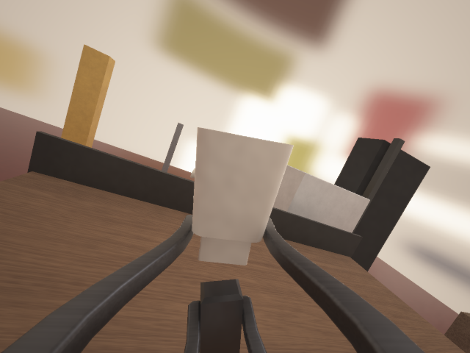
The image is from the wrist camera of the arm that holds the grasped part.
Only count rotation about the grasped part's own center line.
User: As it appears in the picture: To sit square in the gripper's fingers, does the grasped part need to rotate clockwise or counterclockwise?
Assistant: Clockwise
